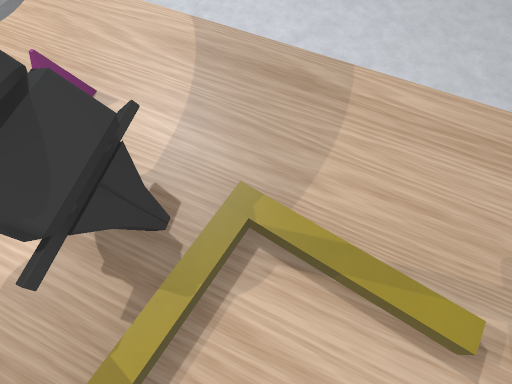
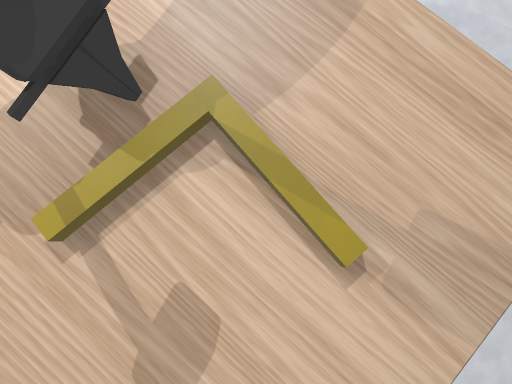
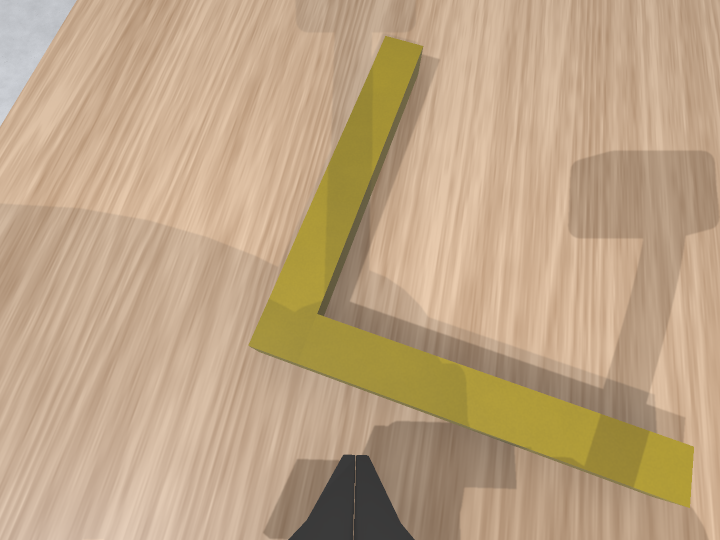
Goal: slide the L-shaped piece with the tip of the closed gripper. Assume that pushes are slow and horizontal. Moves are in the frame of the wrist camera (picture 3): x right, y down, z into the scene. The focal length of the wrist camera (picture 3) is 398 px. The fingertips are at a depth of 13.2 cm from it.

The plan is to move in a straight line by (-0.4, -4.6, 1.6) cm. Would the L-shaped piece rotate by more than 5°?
Yes.

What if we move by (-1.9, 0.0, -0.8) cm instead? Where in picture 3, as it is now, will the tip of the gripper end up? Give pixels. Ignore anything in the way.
(295, 481)

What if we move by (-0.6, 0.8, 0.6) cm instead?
(338, 483)

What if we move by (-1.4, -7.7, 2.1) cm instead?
(318, 242)
